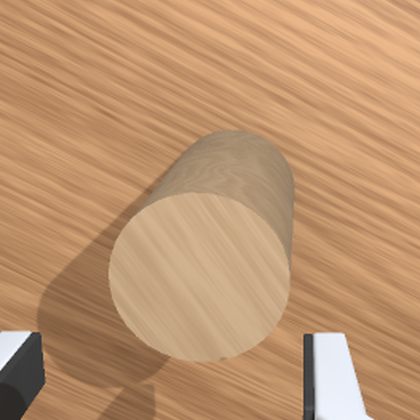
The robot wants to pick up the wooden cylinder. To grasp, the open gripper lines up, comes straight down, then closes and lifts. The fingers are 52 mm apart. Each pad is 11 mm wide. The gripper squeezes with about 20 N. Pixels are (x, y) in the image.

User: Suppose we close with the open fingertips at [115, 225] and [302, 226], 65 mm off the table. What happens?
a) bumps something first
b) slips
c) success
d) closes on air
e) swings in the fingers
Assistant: c
